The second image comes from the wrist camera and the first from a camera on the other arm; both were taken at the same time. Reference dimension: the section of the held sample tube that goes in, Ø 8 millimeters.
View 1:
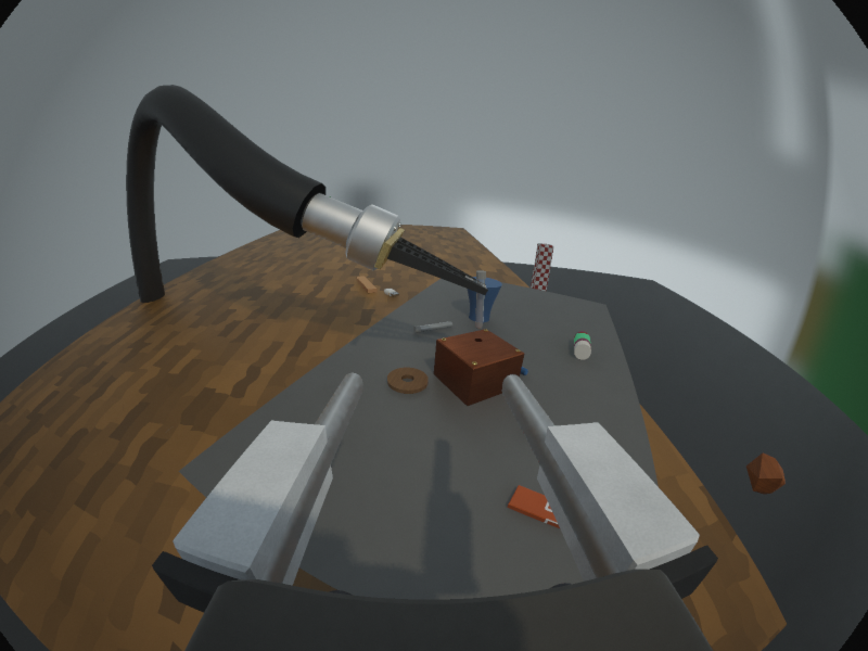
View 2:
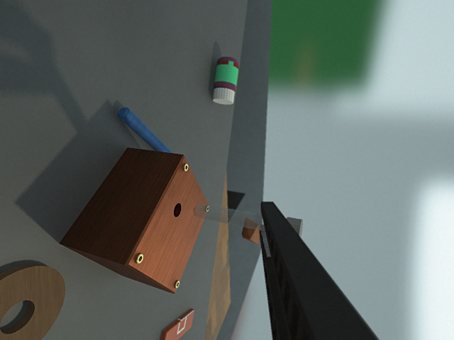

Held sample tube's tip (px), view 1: (478,328)
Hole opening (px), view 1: (478,340)
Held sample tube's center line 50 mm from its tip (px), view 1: (480,282)
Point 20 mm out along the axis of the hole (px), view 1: (480,323)
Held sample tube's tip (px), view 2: (194,209)
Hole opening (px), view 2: (177,210)
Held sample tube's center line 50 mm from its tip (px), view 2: (278,225)
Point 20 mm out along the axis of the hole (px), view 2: (207,216)
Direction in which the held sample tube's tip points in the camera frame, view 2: [-0.90, -0.09, 0.42]
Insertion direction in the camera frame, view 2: [-0.93, -0.13, 0.33]
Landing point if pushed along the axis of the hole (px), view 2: (176,205)
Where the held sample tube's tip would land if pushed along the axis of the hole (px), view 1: (477,338)
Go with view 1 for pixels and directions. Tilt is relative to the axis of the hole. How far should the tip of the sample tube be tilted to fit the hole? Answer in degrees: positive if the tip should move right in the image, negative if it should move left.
-5°
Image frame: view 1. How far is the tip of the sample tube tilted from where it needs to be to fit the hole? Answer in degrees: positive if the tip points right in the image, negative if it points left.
+5°
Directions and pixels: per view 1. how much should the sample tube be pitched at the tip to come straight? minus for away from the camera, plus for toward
-3°
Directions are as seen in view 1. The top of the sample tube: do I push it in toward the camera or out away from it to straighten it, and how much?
In toward the camera, 3 degrees
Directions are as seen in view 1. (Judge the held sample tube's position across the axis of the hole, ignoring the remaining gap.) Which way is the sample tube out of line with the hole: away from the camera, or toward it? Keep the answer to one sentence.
It is out of line away from the camera.
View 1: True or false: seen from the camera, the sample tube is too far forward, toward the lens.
False
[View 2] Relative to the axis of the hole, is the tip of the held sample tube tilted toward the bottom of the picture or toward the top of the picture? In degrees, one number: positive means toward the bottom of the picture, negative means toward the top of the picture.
1
